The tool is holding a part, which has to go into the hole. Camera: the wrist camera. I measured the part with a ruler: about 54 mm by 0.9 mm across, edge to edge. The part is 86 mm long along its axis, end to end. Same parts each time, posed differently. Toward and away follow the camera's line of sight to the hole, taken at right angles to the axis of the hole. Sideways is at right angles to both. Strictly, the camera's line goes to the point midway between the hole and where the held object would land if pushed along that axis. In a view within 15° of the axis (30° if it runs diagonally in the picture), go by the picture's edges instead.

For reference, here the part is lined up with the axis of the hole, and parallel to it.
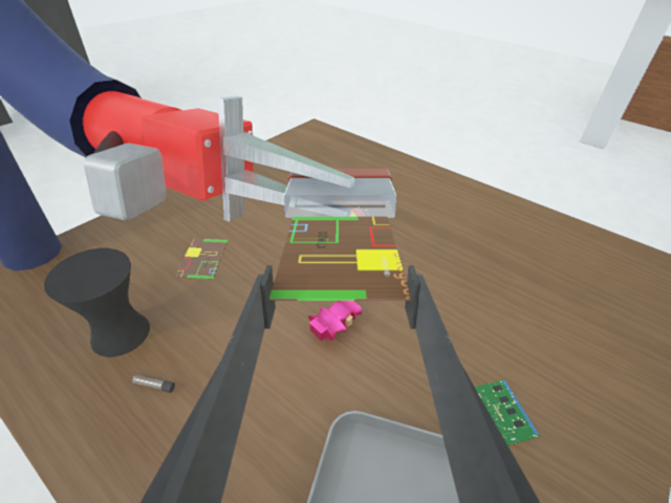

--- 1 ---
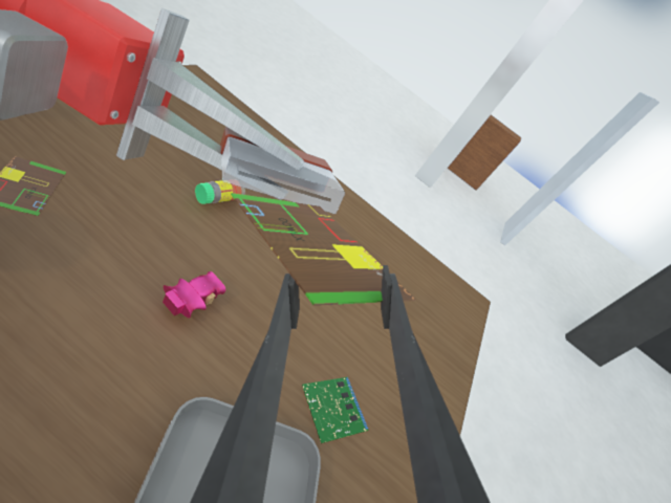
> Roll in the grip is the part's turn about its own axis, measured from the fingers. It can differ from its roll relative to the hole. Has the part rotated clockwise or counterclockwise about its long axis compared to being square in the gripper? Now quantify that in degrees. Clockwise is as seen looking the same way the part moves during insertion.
Clockwise, 26 degrees

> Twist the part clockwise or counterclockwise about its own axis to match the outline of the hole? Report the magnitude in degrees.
Clockwise, 1 degree
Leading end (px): (278, 200)
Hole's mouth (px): (286, 187)
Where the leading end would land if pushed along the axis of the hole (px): (275, 190)

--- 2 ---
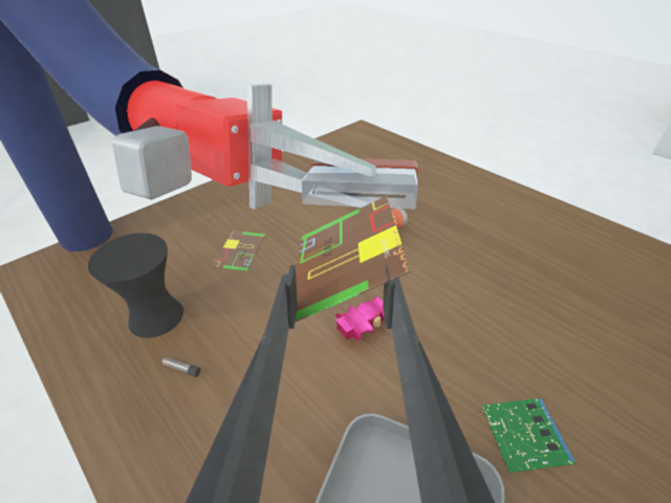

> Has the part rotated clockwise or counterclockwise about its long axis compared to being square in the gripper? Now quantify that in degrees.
Counterclockwise, 28 degrees

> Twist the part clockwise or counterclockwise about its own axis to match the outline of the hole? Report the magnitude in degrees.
Clockwise, 28 degrees

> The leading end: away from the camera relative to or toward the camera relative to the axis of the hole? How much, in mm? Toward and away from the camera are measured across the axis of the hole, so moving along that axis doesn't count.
Away, 10.9 mm
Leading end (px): (343, 217)
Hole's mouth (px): (358, 194)
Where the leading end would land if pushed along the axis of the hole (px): (346, 209)

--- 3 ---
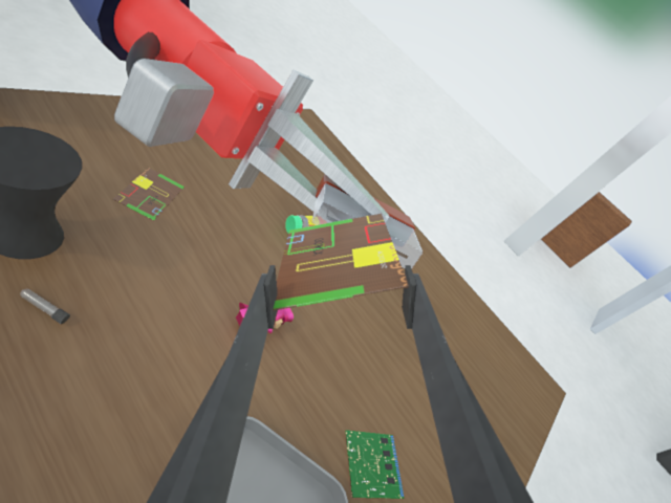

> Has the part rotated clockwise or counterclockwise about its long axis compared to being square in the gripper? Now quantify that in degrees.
Counterclockwise, 11 degrees

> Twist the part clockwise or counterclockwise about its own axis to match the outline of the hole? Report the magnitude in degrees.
Clockwise, 39 degrees

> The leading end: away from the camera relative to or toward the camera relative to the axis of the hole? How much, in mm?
Toward, 12.6 mm
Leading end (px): (335, 222)
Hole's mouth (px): (368, 237)
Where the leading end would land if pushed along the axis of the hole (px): (335, 220)

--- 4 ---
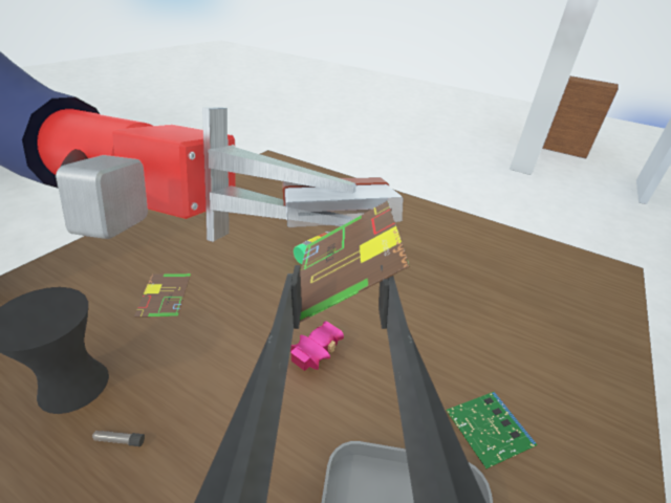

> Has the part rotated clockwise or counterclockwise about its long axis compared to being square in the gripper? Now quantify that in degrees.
Counterclockwise, 31 degrees

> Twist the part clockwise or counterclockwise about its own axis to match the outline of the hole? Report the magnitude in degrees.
Clockwise, 31 degrees

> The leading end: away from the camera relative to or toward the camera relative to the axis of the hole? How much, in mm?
Away, 4.9 mm
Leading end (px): (346, 223)
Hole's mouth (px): (345, 212)
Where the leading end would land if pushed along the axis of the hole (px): (345, 221)

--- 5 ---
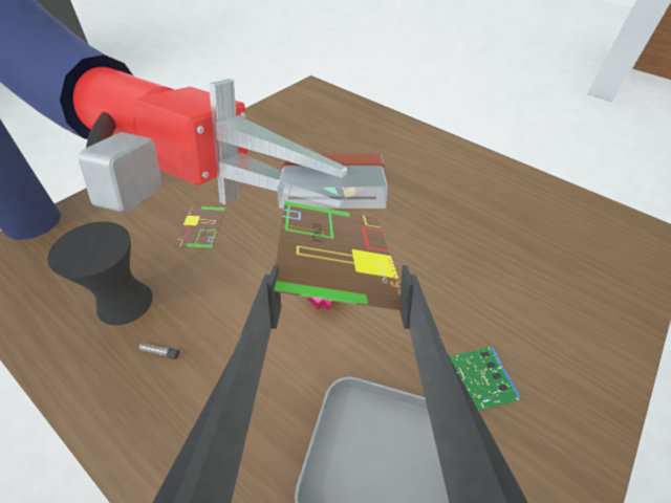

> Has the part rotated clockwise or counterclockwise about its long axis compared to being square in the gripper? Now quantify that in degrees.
Clockwise, 13 degrees

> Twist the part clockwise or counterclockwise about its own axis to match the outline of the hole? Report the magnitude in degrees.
Counterclockwise, 13 degrees

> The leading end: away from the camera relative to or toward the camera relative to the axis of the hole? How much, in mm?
Toward, 4.3 mm
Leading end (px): (331, 210)
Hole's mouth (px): (332, 197)
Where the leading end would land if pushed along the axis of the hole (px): (332, 191)

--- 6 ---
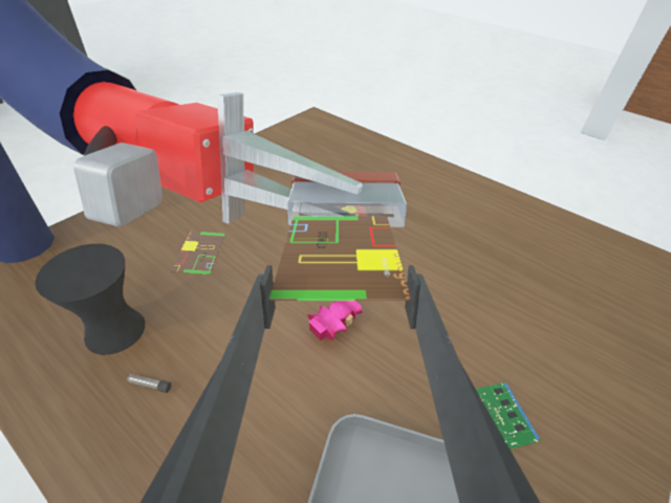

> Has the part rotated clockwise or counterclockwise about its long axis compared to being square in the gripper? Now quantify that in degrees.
0 degrees

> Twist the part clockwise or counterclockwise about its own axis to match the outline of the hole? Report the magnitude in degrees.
Clockwise, 1 degree
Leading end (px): (340, 217)
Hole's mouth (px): (346, 214)
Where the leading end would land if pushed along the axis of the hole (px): (340, 214)

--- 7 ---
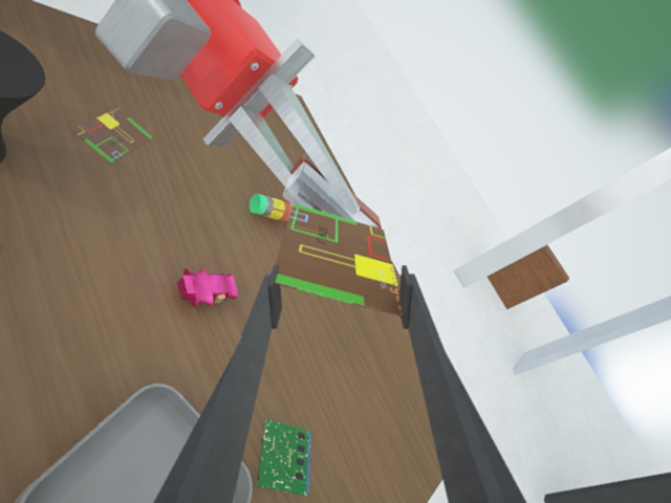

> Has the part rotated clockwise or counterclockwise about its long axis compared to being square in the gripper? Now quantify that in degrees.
Clockwise, 17 degrees

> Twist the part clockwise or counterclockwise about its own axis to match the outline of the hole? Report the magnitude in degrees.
Clockwise, 25 degrees

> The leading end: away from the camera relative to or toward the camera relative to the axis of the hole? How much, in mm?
Toward, 5.7 mm
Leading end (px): (339, 217)
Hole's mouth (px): (335, 224)
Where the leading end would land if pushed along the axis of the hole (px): (339, 215)
